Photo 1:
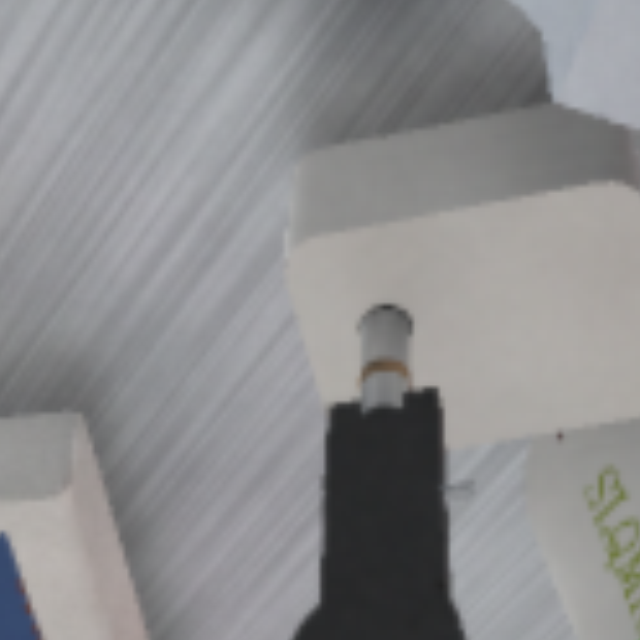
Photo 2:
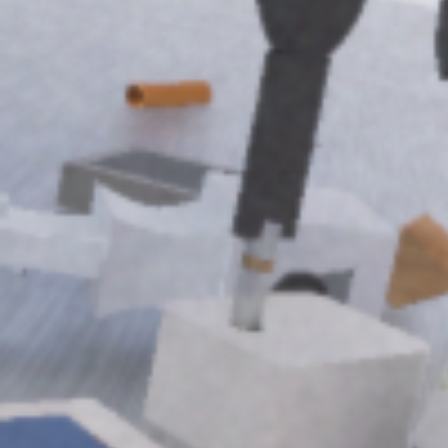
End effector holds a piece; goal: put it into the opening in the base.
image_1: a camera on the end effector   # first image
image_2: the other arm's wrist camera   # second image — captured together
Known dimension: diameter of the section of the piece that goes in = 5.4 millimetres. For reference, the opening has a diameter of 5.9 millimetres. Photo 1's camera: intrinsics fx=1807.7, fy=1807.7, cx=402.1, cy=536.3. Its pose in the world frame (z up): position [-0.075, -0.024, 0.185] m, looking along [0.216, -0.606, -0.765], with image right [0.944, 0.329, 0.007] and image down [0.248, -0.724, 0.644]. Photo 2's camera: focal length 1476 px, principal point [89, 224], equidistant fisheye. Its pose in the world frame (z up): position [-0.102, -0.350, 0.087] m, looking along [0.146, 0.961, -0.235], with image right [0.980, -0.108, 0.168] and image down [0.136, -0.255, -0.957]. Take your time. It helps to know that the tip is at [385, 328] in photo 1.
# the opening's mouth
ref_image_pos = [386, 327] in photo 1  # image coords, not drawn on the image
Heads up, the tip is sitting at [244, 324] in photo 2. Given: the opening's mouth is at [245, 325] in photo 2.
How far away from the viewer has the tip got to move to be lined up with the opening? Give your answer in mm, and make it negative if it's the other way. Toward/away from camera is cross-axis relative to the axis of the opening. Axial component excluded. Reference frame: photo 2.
0.0
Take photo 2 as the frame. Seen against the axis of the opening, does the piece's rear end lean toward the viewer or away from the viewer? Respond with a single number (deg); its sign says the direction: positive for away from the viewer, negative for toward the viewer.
0
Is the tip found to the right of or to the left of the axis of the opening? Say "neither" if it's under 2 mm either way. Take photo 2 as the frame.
neither
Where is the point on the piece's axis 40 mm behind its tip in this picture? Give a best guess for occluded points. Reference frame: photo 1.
[385, 570]
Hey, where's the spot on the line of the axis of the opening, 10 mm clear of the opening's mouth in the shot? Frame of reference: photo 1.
[386, 380]
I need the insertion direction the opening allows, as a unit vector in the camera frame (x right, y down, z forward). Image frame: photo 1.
[-0.01, -0.64, 0.77]
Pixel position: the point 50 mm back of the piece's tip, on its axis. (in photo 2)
[305, 21]
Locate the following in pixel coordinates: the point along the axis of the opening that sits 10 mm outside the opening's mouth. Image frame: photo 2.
[257, 266]
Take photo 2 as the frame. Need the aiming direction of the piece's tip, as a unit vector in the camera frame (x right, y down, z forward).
[-0.17, 0.96, 0.24]
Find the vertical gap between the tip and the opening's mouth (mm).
0.2 mm
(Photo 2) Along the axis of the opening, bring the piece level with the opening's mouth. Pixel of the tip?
[244, 324]
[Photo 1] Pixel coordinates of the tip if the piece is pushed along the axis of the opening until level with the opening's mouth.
[385, 327]
